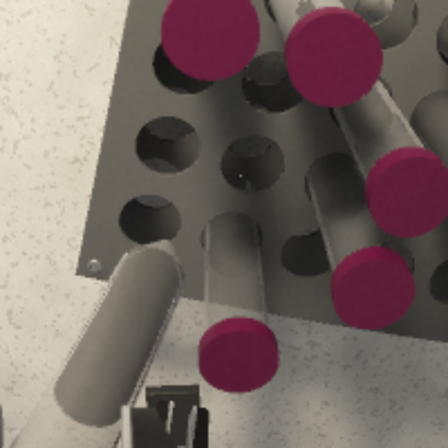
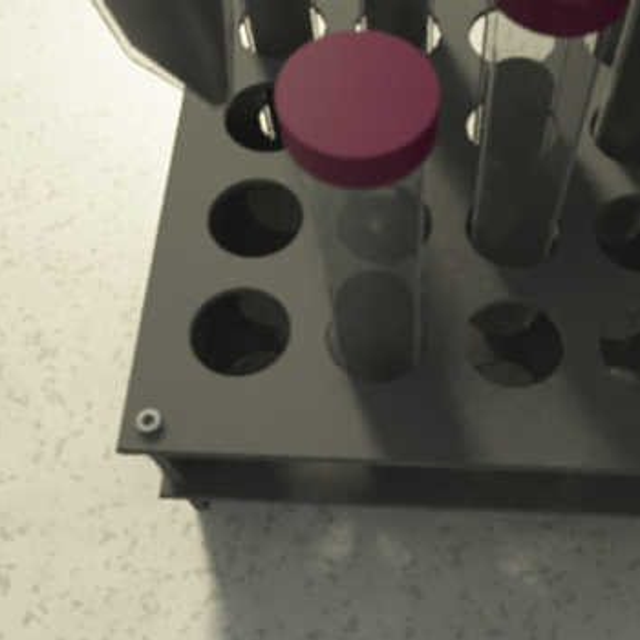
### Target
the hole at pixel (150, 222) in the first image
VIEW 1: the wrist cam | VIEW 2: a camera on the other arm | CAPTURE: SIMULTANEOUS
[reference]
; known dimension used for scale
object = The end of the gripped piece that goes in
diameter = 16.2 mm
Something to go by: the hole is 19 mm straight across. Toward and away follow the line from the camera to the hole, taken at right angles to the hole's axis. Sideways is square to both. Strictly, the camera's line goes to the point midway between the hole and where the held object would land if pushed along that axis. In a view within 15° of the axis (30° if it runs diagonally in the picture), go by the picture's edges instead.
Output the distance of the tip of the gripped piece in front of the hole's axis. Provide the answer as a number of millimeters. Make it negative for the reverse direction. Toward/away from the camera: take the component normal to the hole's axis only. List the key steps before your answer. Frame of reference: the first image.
The first image: tip at (165, 246), hole at (150, 222)
The second image: tip at (220, 100), hole at (240, 331)
Let g be the gap along the axis, d the offset away from the first image's camera, and s the offset to the right in the first image
s ≈ 4.9 mm
In the first image it looks 5.5 mm out along the axis: 0.48 g + 0.87 d - 0.02 s = 5.5
In the second image it looks 32.3 mm out along the axis: 0.52 g - 0.81 d - 0.28 s = 32.3
Solving: g = 40.2 mm, d = -15.8 mm
Answer: +15.8
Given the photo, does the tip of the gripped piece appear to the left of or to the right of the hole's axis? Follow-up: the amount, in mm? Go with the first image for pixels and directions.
right, 4.9 mm
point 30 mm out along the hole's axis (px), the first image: (143, 275)
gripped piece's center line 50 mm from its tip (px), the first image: (104, 369)
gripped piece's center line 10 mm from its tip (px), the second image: (191, 47)
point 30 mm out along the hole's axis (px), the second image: (201, 234)
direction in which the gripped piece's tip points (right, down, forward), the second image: [0.18, 0.35, 0.92]
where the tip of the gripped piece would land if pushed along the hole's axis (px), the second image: (265, 257)
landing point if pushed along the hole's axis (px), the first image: (171, 177)
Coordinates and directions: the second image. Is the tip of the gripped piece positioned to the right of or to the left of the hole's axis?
right
